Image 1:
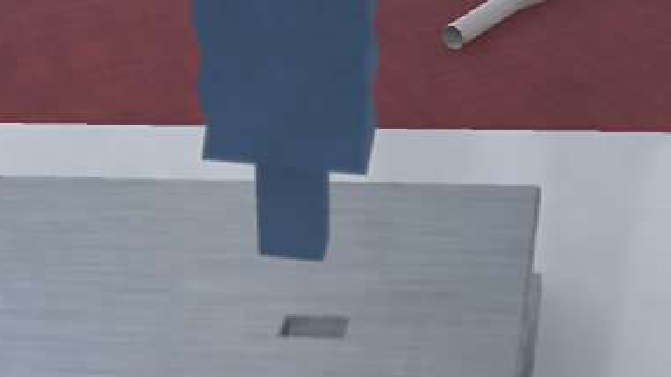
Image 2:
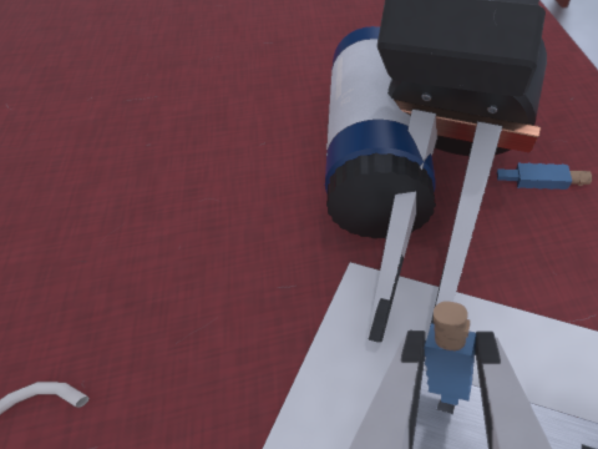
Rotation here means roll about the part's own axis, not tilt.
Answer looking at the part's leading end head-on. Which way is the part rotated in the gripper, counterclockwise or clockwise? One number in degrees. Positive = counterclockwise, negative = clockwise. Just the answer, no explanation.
12

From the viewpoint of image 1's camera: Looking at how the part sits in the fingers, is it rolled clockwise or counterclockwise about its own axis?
Clockwise

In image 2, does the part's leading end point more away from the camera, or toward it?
Away
